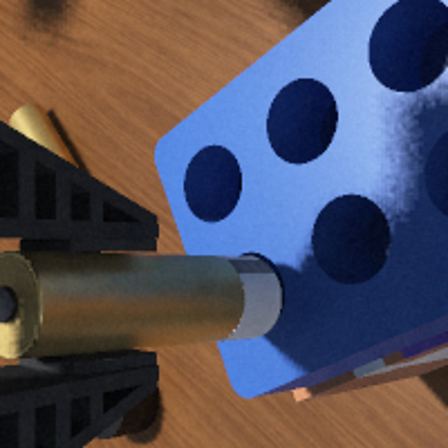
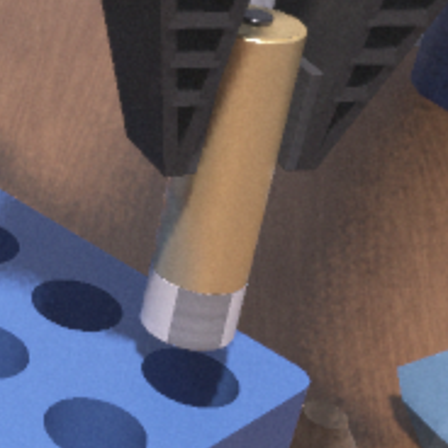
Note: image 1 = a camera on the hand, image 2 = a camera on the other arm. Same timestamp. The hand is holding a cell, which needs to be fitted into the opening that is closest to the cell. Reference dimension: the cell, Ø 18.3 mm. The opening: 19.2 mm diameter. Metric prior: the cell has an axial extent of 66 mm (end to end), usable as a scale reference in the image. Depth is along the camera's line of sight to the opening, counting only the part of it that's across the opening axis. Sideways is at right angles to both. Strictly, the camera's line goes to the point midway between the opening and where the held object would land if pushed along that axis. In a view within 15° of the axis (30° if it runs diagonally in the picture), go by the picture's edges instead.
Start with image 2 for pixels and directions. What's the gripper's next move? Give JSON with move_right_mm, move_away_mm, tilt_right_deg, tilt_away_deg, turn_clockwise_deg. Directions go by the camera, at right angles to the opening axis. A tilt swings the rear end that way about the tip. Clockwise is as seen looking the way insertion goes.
{"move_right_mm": 3.2, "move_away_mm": -5.0, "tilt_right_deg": 2, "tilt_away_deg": 0, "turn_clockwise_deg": 0}
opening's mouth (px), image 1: [251, 293]
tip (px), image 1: [248, 297]
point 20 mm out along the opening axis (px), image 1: [193, 296]
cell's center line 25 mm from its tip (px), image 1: [171, 299]
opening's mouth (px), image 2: [190, 377]
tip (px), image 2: [186, 324]
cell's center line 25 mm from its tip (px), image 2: [211, 215]
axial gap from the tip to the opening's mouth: 0.0083 m
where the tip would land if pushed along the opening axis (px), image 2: [177, 359]
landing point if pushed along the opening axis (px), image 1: [271, 295]
